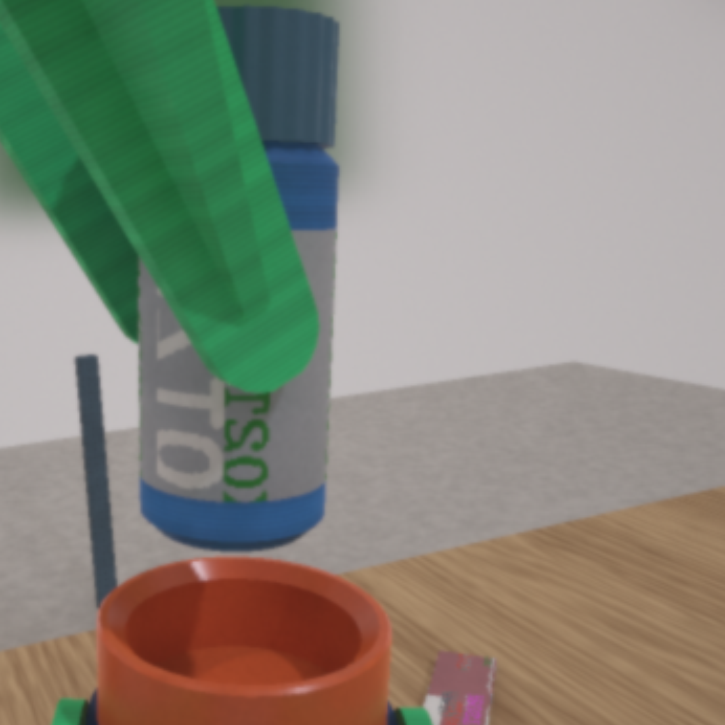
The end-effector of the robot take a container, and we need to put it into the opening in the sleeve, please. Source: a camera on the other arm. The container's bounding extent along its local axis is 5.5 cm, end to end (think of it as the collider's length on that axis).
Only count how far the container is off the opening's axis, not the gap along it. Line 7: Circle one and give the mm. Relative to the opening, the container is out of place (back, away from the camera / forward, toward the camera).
Forward, toward the camera, 1.1 mm
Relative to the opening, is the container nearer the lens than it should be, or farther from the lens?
Nearer
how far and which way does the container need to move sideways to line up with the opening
1.6 mm right
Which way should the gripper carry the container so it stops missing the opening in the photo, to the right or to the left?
It should carry it to the right.
